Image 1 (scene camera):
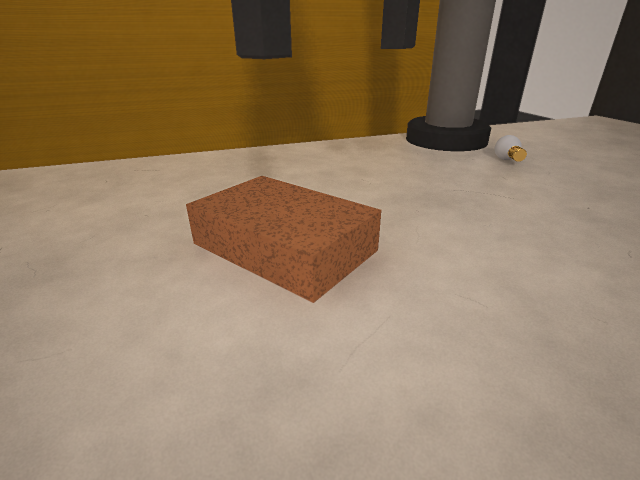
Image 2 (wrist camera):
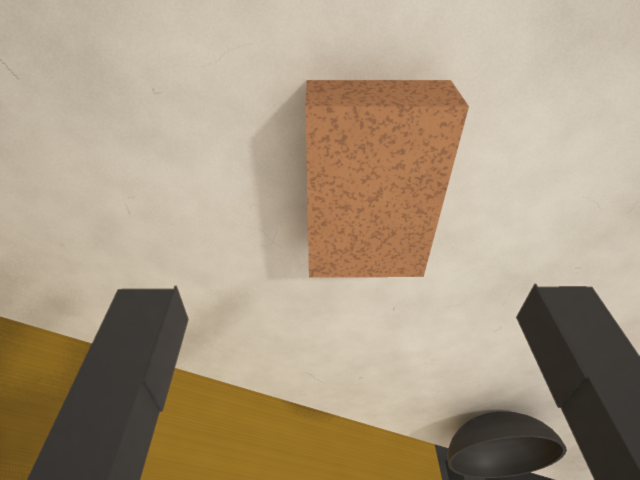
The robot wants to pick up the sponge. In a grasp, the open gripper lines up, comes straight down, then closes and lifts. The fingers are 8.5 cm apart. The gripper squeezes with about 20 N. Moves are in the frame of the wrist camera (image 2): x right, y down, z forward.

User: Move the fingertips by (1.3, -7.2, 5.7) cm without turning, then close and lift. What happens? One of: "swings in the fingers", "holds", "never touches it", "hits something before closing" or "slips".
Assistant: holds
